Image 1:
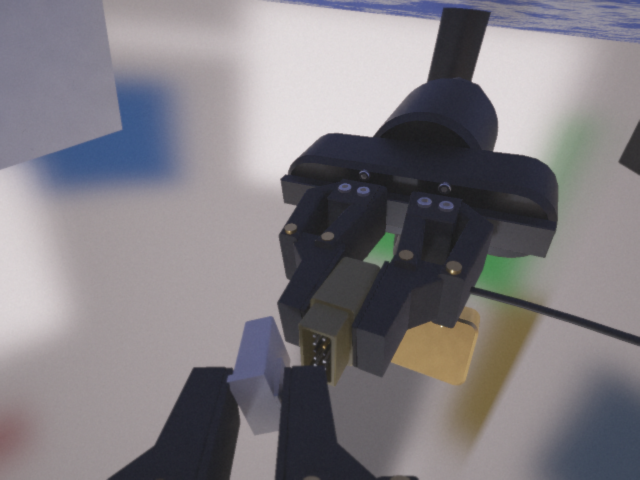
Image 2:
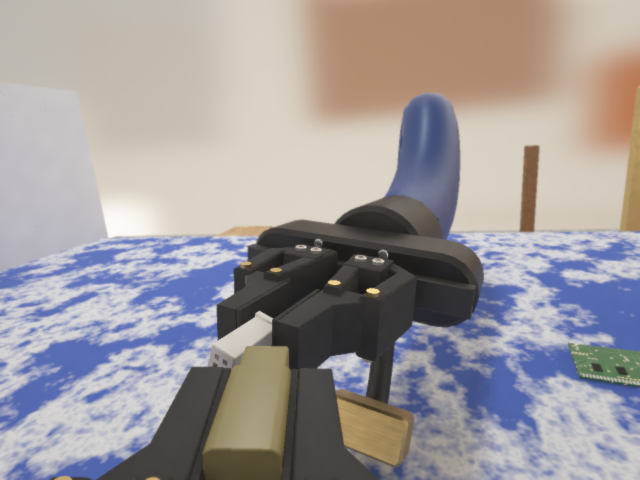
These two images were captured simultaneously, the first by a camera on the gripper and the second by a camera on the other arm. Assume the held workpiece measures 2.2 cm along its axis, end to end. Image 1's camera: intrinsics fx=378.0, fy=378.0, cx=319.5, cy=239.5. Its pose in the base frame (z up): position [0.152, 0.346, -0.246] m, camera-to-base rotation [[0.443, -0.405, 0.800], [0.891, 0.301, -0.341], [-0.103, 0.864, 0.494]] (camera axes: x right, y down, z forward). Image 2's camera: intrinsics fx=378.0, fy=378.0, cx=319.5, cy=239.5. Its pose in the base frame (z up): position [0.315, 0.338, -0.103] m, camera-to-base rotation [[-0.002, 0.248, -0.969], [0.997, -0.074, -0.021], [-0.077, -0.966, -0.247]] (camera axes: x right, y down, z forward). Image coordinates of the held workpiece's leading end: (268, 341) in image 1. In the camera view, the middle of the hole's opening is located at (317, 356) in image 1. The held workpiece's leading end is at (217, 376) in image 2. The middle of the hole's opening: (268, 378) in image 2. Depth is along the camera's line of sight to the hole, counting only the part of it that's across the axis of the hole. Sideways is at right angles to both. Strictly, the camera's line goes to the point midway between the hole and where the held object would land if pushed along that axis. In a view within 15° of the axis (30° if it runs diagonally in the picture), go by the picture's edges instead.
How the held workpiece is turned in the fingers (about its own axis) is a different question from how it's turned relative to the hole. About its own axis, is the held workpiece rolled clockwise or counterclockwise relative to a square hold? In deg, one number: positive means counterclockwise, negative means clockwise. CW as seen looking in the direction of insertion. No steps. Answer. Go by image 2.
15
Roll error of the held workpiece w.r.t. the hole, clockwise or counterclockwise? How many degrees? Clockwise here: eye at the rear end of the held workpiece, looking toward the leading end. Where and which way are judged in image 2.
counterclockwise, 15 degrees
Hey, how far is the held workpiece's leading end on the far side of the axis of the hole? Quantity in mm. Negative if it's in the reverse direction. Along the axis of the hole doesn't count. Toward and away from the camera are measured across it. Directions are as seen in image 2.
5.8
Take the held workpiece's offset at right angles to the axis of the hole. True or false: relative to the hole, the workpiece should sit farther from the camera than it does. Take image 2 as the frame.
False
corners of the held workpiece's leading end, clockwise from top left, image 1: (244, 321), (272, 314), (291, 360), (264, 366)
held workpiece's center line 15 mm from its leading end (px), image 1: (262, 382)
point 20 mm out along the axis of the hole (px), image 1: (280, 414)
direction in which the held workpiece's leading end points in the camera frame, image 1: [-0.02, -0.46, 0.89]
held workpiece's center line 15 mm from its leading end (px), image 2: (250, 351)
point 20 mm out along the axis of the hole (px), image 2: (276, 336)
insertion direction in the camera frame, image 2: [0.00, 0.32, -0.95]
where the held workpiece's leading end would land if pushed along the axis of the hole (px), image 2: (215, 382)
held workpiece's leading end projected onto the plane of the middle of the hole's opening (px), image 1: (272, 336)
